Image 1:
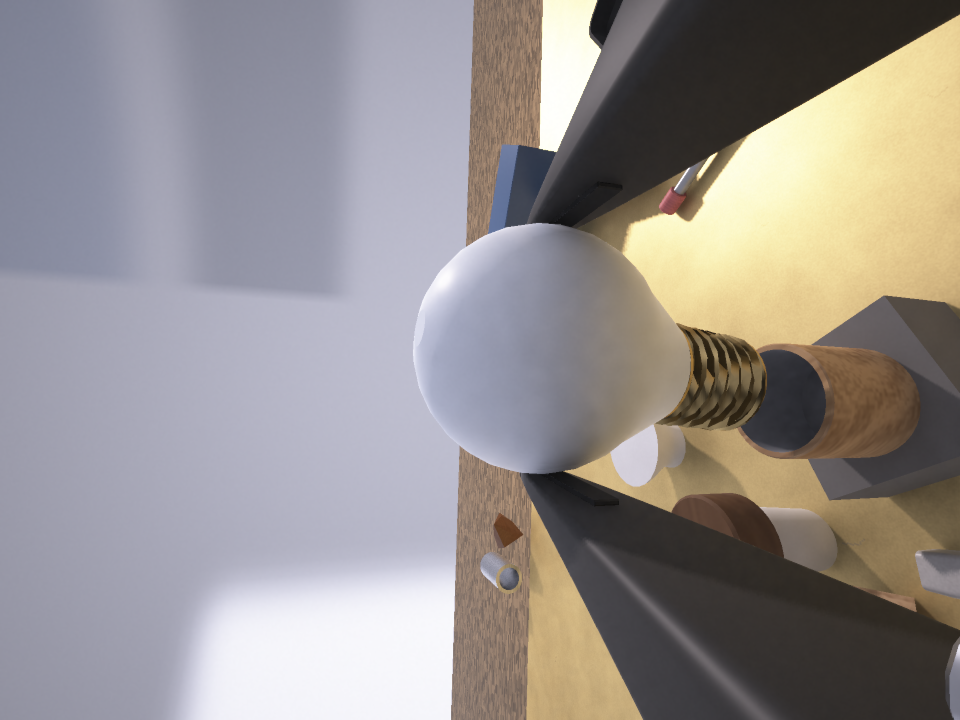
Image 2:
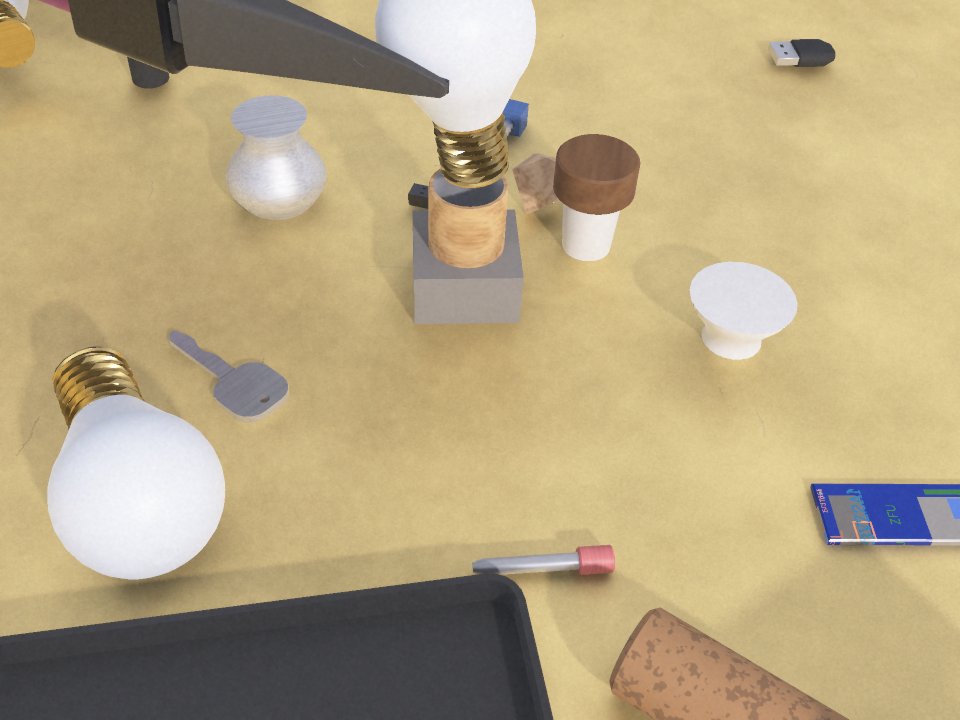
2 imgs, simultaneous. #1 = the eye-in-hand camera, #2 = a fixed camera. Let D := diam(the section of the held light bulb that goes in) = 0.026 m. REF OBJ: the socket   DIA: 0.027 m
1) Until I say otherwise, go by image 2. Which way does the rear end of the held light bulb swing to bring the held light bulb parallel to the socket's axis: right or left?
Right
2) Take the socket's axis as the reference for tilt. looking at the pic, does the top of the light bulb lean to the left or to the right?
left
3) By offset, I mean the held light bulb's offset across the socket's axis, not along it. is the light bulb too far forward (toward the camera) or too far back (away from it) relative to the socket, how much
too far forward, 5.5 mm
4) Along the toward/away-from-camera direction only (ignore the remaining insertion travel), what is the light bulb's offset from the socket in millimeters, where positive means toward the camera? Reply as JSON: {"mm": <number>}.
{"mm": 5.5}
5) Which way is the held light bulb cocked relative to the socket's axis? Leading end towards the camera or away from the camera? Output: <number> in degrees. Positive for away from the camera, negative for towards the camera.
+3
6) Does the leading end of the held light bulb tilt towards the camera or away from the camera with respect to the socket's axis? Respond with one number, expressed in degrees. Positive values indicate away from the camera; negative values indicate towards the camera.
+3
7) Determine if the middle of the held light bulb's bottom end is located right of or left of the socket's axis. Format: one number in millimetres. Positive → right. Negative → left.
+2.3
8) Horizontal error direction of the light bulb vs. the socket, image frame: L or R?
R
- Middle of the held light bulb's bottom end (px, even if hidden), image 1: (723, 384)
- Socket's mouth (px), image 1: (774, 400)
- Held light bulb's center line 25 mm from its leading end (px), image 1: (650, 370)
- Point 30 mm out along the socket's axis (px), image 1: (678, 398)
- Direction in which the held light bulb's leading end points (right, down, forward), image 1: [0.92, 0.15, 0.37]
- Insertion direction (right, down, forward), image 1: [0.96, 0.04, 0.27]
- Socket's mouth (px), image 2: (468, 184)
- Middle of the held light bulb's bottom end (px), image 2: (475, 167)
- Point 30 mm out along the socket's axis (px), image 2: (471, 117)
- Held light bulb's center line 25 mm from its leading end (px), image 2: (467, 111)
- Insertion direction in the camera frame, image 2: [-0.04, 0.69, 0.72]
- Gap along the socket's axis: 12.1 mm
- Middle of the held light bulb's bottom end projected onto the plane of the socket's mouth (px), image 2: (474, 193)
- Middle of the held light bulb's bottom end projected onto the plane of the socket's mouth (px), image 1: (759, 385)
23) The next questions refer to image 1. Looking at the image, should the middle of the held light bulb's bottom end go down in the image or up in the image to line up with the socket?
Down
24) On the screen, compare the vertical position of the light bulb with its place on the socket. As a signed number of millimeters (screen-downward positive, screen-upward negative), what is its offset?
-3.9 mm
